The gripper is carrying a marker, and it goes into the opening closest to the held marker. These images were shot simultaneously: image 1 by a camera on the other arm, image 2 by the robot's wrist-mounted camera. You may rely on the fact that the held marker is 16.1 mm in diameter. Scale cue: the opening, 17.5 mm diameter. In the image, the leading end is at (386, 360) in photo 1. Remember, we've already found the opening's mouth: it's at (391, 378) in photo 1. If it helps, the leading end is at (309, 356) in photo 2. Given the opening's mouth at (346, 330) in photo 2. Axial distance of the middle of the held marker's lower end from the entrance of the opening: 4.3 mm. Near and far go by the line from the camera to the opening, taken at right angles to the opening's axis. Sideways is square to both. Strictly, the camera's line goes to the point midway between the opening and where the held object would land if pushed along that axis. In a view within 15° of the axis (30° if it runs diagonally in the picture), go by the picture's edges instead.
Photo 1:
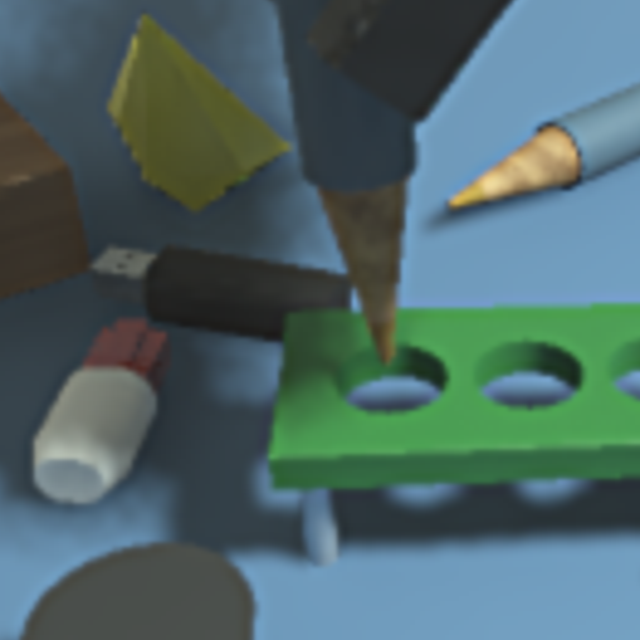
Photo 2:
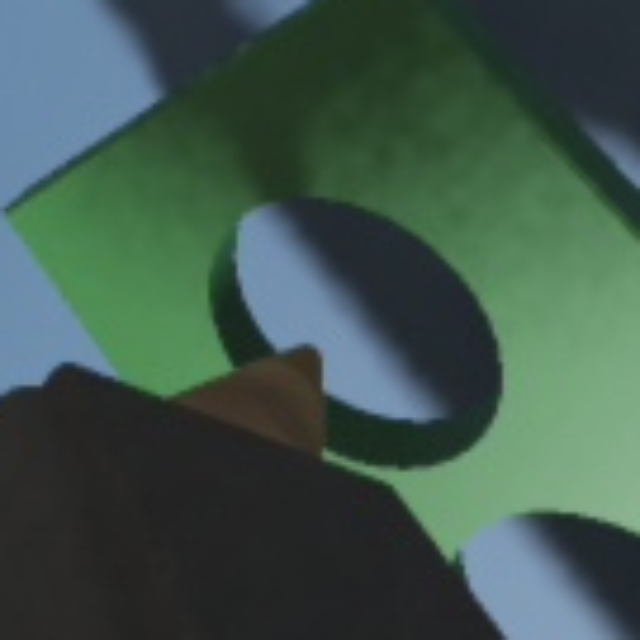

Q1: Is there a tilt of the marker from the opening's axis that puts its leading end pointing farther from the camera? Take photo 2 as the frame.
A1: yes

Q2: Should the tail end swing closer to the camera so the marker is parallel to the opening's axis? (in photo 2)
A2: no

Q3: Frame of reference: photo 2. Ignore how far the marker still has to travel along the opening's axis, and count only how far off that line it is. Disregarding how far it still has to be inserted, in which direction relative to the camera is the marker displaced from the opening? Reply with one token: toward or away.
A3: away

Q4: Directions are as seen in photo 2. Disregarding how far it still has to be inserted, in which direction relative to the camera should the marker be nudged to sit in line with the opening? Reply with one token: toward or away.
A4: toward
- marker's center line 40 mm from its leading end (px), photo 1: (353, 115)
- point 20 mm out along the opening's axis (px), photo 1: (385, 270)
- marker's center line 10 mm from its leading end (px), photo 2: (271, 414)
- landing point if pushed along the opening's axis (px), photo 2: (324, 329)
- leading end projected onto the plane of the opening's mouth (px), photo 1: (387, 382)

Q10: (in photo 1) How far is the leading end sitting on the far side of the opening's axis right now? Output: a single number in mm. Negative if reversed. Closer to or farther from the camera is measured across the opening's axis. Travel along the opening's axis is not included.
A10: -1.2

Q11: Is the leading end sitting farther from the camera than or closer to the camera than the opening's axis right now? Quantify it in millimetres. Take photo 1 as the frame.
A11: closer, 1.2 mm
